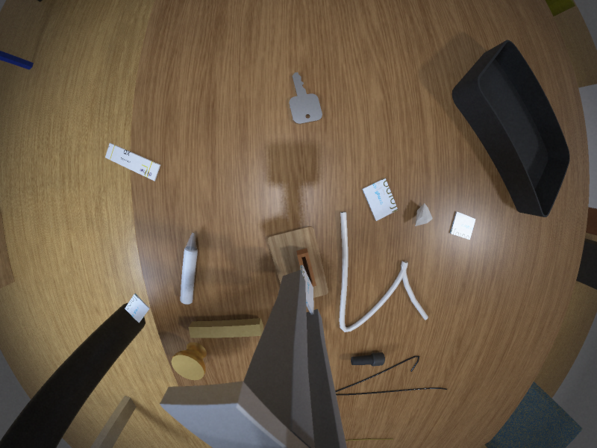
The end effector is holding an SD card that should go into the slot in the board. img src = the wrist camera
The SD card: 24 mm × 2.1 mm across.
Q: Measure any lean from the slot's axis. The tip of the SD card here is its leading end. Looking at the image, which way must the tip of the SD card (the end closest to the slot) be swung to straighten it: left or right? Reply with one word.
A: left
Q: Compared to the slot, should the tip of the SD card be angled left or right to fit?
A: Left.
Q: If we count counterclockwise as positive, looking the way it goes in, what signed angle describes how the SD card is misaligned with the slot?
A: 8°
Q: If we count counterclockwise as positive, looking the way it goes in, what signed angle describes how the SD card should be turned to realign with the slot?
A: -8°
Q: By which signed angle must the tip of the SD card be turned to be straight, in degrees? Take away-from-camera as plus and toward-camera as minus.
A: +11°
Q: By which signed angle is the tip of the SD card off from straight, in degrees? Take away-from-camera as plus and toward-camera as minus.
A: -11°
